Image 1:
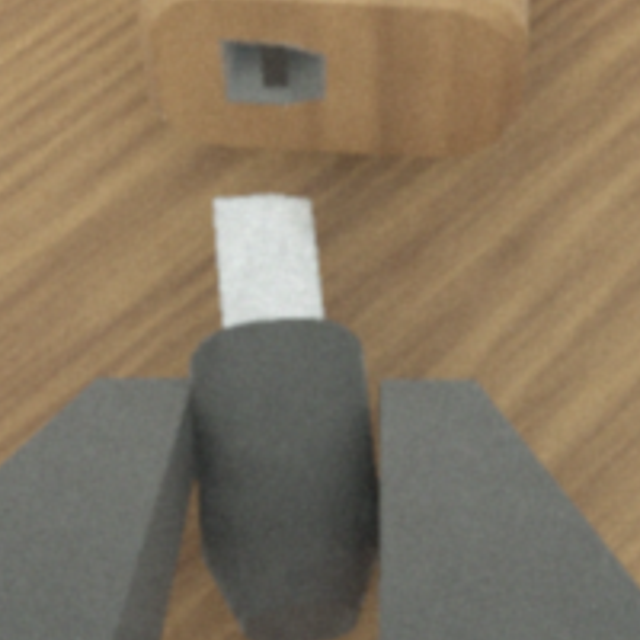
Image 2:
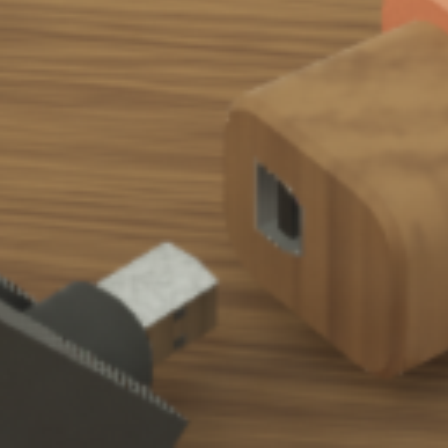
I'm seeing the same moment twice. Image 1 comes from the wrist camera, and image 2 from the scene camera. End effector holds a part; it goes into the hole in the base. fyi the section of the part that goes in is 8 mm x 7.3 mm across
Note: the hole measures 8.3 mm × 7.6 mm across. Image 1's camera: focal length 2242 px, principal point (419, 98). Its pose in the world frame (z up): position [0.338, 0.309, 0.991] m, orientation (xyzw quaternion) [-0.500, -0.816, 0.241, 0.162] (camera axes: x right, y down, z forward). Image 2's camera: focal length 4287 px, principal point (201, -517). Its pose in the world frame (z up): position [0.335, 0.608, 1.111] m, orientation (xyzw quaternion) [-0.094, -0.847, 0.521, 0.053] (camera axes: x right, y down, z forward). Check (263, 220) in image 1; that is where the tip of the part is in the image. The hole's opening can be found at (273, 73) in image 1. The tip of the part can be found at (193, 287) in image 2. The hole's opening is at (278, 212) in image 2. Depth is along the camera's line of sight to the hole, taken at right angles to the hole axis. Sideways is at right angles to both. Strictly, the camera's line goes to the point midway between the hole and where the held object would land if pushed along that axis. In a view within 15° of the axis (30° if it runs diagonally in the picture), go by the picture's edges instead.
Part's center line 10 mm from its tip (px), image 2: (124, 330)
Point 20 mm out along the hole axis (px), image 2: (120, 284)
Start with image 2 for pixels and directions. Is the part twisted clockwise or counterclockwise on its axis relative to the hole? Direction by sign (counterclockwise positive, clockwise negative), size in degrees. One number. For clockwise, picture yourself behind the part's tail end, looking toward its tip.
0
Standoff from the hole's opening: 10.9 mm
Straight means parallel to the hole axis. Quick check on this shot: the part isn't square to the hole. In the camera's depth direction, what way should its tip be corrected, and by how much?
Toward the camera, 8°
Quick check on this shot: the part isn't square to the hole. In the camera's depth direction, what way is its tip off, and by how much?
Away from the camera, 8°
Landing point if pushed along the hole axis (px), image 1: (275, 105)
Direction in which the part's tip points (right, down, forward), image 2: [0.70, -0.32, 0.64]
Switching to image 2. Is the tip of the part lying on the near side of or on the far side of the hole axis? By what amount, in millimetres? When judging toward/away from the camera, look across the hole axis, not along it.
3.1 mm to the far side
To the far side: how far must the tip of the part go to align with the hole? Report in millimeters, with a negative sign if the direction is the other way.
-3.1
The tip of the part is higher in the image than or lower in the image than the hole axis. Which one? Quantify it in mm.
3.4 mm lower
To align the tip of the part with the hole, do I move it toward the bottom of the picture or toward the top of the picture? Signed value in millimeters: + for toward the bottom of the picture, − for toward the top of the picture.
-3.4
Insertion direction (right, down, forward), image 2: [0.81, -0.27, 0.52]
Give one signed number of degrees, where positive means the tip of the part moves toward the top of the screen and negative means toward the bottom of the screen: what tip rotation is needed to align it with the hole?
-6
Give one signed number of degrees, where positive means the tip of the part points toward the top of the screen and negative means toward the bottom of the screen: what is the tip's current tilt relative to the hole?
6
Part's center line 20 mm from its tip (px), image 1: (284, 451)
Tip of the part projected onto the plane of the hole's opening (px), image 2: (278, 248)
